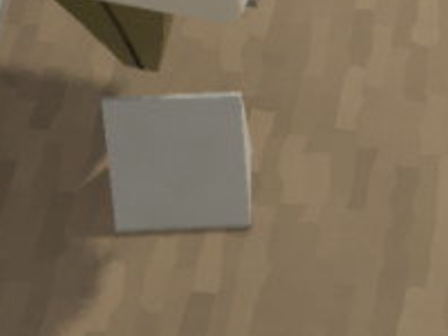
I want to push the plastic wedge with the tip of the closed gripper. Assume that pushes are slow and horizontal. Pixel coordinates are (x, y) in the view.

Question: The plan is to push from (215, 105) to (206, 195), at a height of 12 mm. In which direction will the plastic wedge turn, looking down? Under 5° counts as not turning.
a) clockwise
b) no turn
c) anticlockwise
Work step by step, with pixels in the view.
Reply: In the view, it goes mostly down.
The center of mass is at (180, 159). Projected to the push's height, it's at (182, 165).
The push's line passes right of the center of mass.
Pushing down, right of the center of mass, turns it clockwise.
Answer: a
